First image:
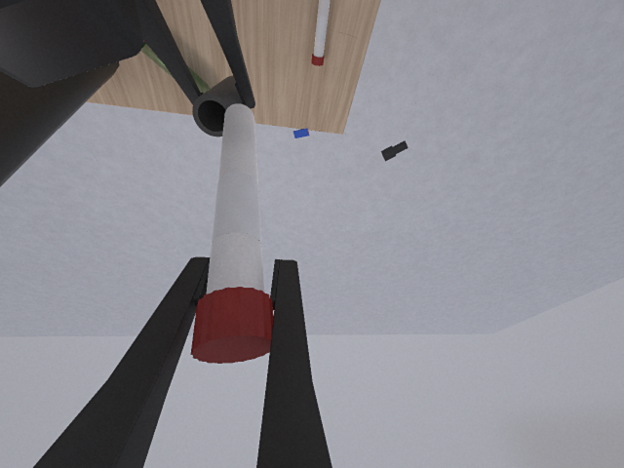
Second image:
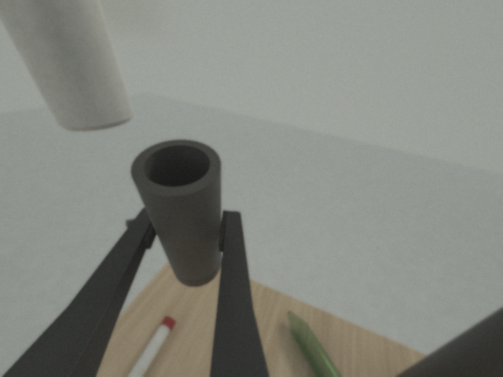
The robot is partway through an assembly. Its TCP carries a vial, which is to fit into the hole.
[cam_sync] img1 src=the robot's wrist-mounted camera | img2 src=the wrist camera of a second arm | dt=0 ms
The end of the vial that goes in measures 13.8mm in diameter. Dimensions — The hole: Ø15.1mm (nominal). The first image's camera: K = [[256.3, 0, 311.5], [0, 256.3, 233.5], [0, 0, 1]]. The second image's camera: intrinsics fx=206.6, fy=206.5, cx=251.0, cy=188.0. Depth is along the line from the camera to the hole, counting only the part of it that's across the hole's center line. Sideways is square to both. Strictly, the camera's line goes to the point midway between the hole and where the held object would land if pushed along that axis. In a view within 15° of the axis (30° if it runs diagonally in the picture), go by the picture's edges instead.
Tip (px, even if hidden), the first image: [239, 117]
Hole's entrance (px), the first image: [213, 116]
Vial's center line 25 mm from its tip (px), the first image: [239, 145]
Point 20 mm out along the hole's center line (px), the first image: [201, 129]
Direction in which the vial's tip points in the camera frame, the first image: [-0.17, -0.75, 0.64]
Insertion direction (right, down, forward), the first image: [-0.02, -0.64, 0.77]
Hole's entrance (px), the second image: [178, 163]
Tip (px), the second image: [100, 121]
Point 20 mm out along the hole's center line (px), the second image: [159, 73]
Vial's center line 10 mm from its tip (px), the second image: [77, 66]
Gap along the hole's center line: 8.4 mm
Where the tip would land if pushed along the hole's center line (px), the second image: [115, 153]
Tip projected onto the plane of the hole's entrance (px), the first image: [243, 112]

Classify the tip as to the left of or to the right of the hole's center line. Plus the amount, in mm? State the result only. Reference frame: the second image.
12.4 mm left

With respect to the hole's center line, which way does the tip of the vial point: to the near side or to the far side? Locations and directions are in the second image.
Near side

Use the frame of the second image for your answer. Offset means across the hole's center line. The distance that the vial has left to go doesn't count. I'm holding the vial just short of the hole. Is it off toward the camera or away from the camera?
It's off away from the camera.

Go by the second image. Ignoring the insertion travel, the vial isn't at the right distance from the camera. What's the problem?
It's too far from the camera.

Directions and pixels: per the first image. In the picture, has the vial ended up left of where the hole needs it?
No

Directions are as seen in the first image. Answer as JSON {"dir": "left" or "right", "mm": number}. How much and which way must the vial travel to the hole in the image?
{"dir": "left", "mm": 15.3}

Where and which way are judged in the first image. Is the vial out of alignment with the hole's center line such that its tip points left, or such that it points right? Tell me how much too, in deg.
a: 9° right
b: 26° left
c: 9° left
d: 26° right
c

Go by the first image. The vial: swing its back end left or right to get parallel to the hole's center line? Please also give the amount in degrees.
9° left

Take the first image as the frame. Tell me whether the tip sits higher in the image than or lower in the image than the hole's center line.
Higher
